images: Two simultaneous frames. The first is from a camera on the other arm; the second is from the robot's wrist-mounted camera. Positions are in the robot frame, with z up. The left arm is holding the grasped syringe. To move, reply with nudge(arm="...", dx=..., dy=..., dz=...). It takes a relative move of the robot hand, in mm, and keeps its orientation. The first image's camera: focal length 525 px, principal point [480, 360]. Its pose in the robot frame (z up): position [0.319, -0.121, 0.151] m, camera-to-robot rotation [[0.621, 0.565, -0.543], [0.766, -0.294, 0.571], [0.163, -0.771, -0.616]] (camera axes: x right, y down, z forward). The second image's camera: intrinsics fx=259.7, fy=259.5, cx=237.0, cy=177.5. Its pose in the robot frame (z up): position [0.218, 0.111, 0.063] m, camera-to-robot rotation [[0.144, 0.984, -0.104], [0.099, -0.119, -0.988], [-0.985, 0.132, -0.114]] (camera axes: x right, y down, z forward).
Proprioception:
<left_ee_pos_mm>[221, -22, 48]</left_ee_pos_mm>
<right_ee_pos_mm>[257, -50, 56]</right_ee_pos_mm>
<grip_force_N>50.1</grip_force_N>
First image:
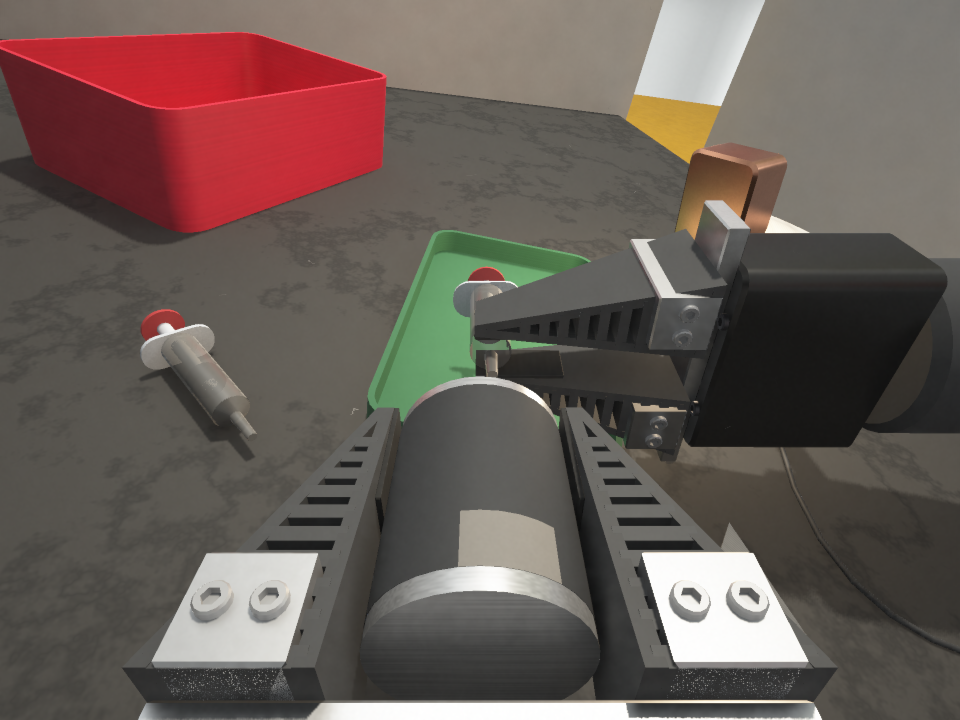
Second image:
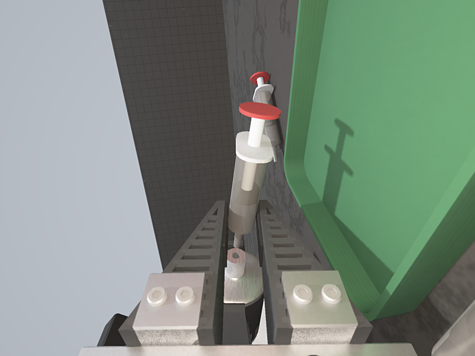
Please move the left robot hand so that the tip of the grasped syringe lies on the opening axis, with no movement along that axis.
nudge(arm="left", dx=-2, dy=-3, dz=-1)
